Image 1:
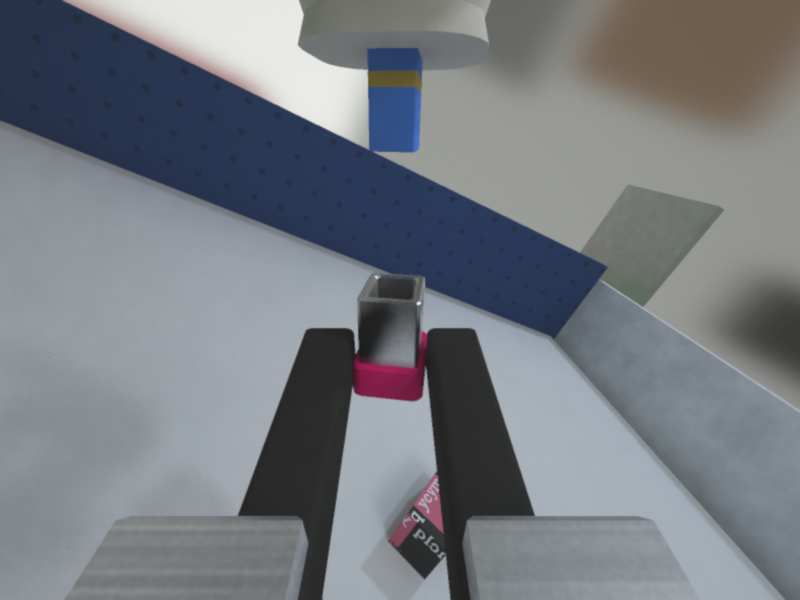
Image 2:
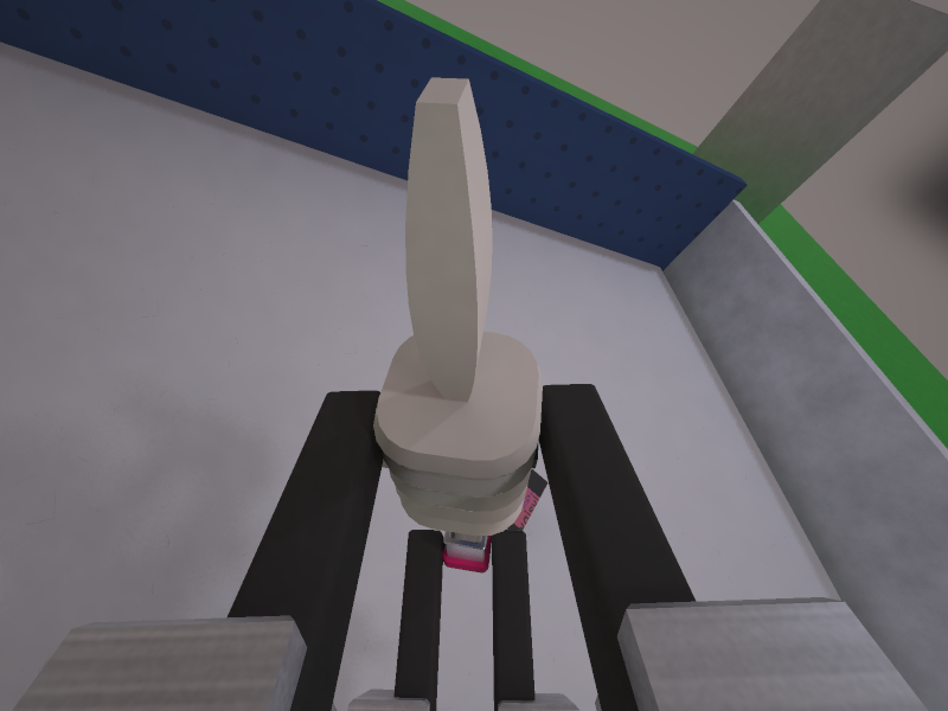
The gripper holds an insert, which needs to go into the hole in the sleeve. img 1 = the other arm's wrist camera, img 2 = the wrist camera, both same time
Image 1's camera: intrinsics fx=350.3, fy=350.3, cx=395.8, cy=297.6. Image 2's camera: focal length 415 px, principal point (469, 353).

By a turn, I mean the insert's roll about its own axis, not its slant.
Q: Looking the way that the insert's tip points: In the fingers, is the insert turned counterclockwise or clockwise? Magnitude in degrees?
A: clockwise, 11°

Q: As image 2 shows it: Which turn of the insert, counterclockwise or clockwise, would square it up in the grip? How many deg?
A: counterclockwise, 11°

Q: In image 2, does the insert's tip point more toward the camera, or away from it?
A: away
